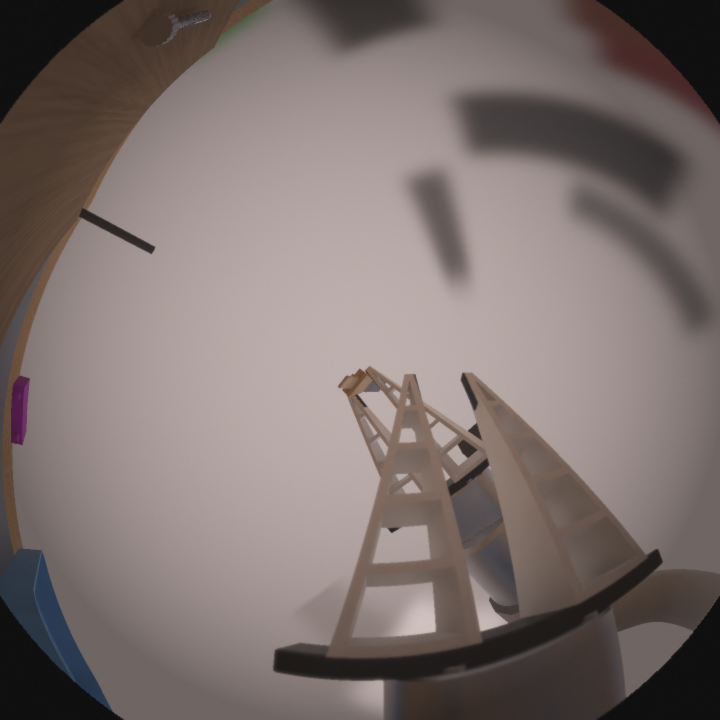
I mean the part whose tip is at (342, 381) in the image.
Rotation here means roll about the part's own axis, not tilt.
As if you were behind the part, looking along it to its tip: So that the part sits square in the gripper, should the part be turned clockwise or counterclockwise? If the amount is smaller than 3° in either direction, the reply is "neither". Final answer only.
counterclockwise
